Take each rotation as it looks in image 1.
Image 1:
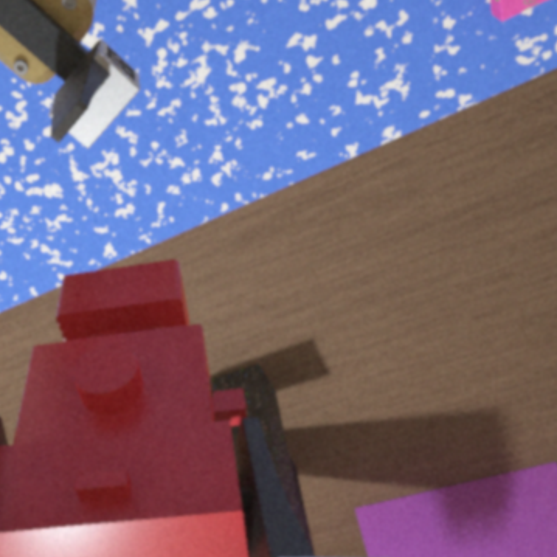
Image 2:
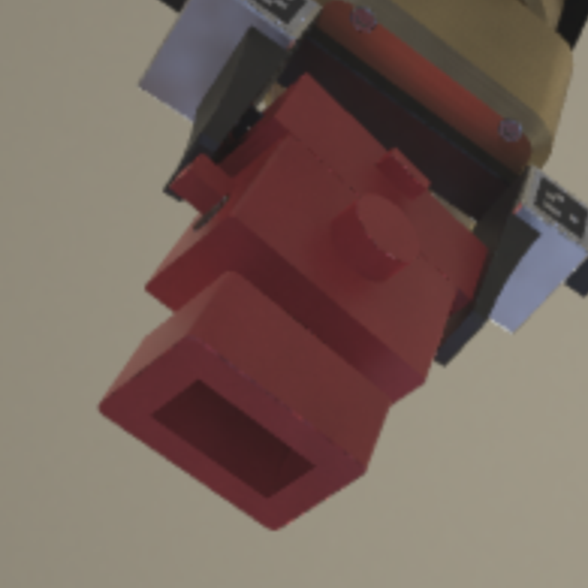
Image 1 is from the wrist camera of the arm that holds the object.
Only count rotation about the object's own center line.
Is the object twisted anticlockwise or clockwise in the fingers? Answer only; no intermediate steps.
Anticlockwise
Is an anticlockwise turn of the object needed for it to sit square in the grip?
No
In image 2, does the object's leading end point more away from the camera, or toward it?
Toward
